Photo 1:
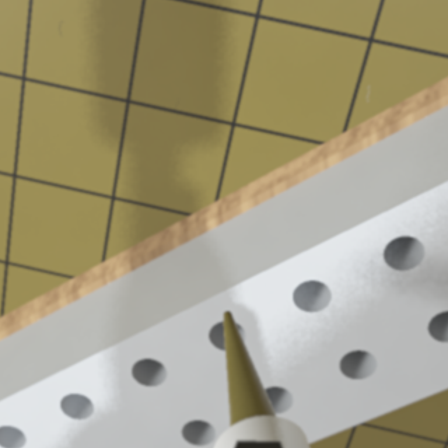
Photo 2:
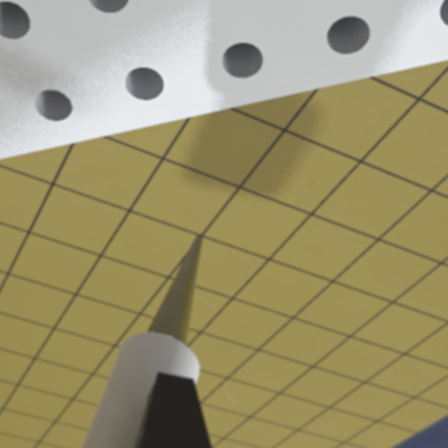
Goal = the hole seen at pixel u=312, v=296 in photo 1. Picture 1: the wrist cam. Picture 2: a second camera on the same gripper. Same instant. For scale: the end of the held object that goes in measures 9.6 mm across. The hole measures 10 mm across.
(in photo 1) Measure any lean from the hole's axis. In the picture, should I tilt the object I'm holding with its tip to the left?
No
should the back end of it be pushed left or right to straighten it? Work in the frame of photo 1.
left
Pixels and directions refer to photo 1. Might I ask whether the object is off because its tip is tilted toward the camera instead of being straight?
Yes
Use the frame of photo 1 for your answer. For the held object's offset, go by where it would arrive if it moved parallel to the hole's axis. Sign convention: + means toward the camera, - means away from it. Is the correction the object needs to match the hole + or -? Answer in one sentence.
The correction is -.
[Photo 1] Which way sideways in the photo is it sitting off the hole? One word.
left
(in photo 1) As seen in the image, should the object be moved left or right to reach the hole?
Right
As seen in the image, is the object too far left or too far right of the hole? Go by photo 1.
Too far left
